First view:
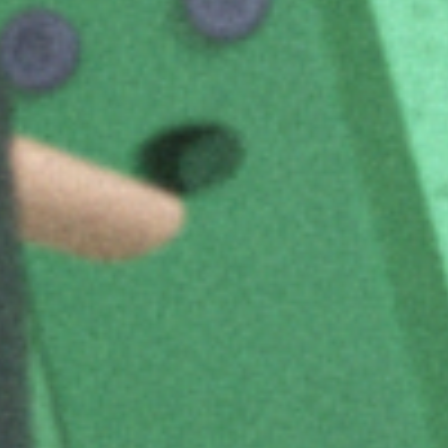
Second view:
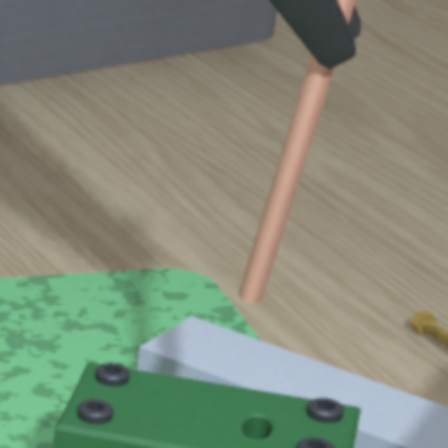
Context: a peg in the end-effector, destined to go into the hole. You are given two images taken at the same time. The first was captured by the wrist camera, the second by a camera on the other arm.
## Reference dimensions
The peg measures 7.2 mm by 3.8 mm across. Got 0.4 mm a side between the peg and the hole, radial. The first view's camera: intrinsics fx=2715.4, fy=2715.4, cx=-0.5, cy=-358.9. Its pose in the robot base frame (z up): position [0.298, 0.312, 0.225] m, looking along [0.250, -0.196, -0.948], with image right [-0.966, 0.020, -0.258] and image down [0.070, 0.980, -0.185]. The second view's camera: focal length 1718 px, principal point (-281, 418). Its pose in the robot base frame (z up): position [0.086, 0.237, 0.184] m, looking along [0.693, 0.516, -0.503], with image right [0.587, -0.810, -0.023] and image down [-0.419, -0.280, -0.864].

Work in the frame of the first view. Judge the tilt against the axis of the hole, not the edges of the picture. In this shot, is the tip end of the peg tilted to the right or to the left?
It's tilted to the right.
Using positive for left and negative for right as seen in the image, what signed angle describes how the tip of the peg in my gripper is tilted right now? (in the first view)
-5°
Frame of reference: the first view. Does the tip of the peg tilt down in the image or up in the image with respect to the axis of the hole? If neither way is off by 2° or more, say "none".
down
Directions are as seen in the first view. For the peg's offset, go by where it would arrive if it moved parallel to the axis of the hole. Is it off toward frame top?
No
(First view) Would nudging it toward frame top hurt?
No
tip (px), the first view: (126, 226)
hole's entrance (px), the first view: (183, 160)
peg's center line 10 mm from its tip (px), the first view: (74, 209)
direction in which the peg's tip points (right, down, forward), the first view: [0.34, 0.29, 0.90]
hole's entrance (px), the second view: (257, 426)
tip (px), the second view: (250, 294)
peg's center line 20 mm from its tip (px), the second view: (286, 179)
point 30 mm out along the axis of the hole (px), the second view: (283, 262)
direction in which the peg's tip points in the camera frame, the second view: [-0.12, 0.86, 0.50]
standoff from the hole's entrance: 24 mm
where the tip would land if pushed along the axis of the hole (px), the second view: (231, 422)
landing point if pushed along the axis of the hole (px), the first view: (200, 219)
